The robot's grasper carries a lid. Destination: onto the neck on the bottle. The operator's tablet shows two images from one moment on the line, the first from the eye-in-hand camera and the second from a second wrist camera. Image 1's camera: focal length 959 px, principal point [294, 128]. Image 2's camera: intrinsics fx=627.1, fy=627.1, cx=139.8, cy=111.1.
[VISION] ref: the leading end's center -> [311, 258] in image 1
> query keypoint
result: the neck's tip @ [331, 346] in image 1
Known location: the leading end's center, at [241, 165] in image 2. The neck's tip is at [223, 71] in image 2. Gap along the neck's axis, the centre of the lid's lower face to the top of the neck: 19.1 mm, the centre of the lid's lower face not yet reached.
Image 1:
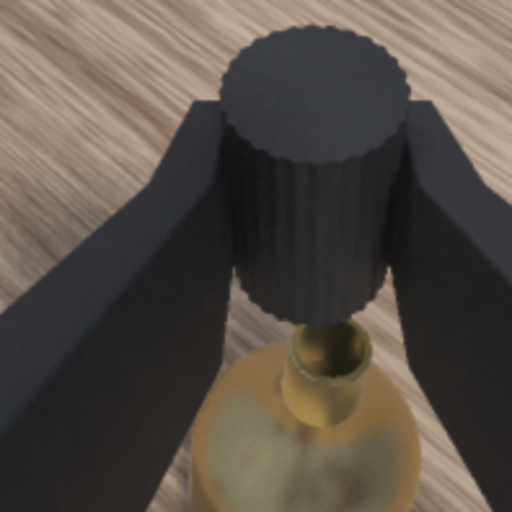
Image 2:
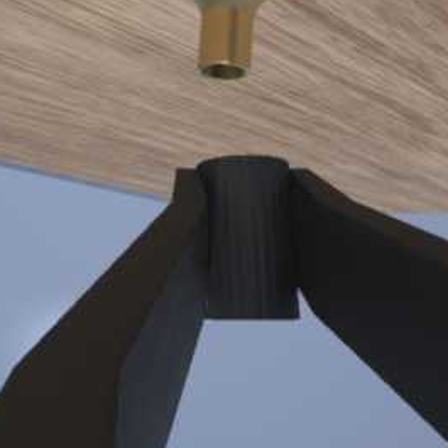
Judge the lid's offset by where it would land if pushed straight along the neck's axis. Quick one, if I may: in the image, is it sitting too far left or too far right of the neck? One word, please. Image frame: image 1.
left

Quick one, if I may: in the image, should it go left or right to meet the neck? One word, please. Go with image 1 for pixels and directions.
right

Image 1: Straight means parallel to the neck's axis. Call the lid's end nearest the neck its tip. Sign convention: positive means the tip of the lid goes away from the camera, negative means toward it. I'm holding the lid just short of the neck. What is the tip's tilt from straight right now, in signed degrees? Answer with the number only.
3

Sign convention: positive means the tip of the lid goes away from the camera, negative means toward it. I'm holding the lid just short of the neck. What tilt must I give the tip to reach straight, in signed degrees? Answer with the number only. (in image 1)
-3

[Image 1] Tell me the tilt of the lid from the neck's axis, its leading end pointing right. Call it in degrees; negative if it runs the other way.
5

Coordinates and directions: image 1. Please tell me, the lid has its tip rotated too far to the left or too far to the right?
Too far to the right.
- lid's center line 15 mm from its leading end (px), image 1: [312, 180]
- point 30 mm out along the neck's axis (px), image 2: [213, 218]
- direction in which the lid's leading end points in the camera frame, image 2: [0.00, -0.95, 0.31]
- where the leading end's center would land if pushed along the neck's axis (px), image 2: [246, 74]
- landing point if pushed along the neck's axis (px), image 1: [295, 342]

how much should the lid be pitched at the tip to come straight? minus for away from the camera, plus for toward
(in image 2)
+2°

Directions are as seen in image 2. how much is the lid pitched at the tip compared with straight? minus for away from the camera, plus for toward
-2°

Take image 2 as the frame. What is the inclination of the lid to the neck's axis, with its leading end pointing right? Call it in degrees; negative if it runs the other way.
-6

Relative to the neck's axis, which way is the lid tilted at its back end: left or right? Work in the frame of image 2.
right
